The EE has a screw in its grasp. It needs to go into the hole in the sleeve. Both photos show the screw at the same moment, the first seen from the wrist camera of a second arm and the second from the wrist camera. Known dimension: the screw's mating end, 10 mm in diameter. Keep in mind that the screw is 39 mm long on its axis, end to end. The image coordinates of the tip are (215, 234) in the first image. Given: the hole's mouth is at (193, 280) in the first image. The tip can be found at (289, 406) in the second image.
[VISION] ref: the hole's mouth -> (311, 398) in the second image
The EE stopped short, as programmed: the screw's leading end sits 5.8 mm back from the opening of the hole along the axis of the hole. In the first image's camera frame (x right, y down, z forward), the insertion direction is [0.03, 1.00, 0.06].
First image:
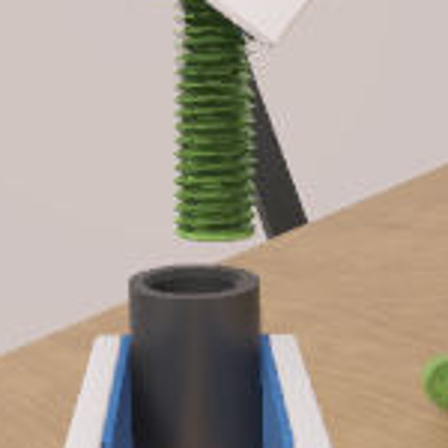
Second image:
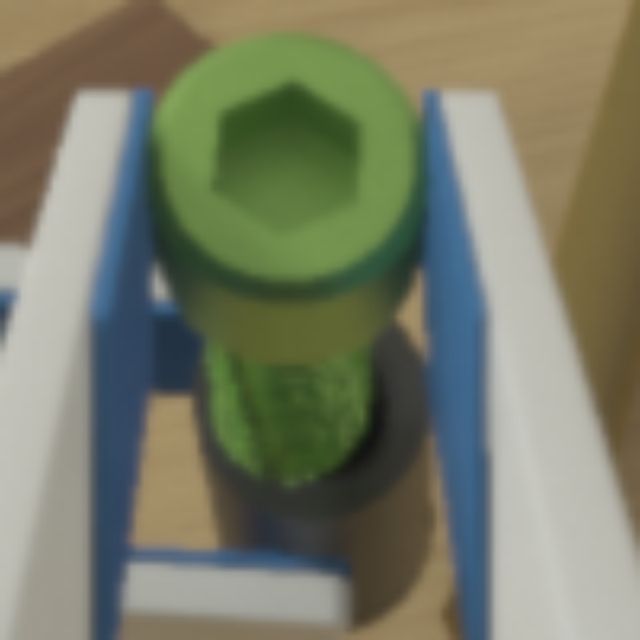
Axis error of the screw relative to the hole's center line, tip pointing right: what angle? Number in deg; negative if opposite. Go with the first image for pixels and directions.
-1

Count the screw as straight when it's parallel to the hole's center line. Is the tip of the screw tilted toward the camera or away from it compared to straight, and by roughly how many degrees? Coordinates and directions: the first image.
Toward the camera, 3°
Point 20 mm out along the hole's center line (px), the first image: (189, 115)
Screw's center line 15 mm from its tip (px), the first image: (214, 108)
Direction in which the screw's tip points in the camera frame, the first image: [0.01, 1.00, 0.02]
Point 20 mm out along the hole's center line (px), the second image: (298, 278)
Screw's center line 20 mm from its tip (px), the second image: (288, 288)
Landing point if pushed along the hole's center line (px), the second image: (293, 438)
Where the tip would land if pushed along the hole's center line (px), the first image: (216, 282)

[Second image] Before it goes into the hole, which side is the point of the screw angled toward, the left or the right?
It's angled toward the left.

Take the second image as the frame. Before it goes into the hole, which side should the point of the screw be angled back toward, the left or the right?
It should be angled back toward the right.

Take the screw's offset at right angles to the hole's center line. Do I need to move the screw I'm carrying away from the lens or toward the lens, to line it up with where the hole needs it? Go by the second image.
I need to move it away from the lens.

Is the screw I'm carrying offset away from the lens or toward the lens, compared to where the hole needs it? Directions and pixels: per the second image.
It's offset toward the lens.
